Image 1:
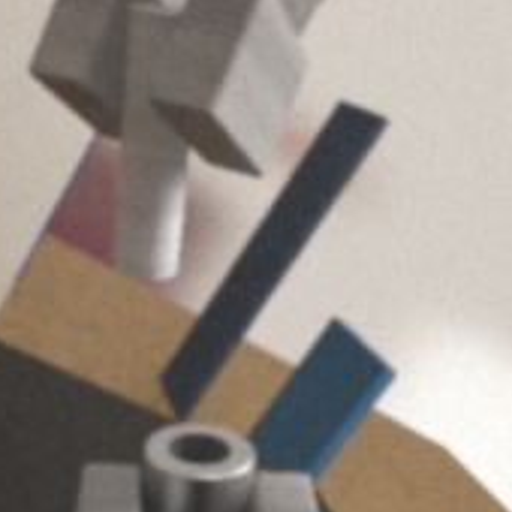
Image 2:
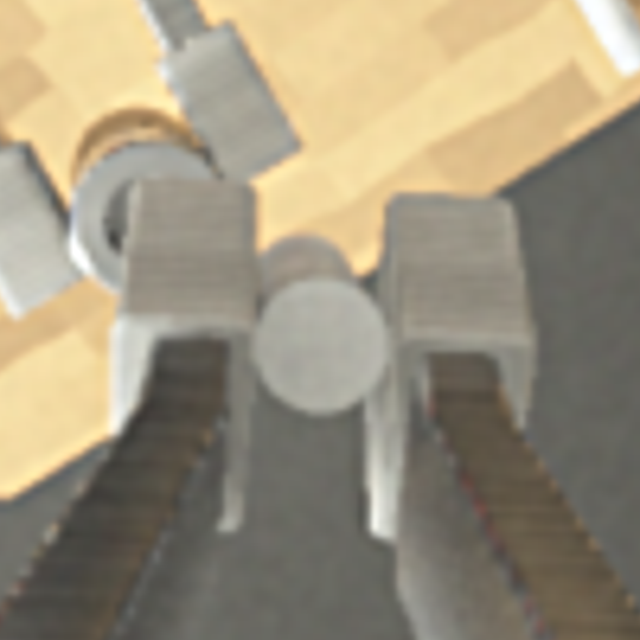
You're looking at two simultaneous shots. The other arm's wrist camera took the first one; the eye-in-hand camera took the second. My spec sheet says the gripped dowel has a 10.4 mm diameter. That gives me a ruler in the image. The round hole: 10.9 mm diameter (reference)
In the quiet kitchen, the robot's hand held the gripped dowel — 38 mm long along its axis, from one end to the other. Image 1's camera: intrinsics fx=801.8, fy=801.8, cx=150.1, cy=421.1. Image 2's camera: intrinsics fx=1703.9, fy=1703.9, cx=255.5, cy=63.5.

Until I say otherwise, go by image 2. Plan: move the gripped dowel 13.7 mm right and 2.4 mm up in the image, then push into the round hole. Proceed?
Not yet. That move goes the wrong way. Tilt the gripped dowel's back end 5 deg right and 4 deg down in the image, pivoting on its leading end. Move the gripped dowel 13.7 mm left and 2.4 mm up in the image. Then slide it straight in.
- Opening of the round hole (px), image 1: (199, 448)
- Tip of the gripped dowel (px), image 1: (144, 267)
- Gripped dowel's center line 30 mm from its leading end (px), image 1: (161, 69)
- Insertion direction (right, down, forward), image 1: [-0.04, 0.89, 0.46]
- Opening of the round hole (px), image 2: (151, 221)
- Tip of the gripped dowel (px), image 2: (302, 284)
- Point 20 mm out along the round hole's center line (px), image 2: (159, 249)
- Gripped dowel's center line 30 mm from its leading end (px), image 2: (316, 330)
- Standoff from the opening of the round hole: 28.3 mm
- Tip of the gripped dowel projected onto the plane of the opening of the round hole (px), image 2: (270, 239)
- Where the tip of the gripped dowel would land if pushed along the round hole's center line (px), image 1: (138, 421)
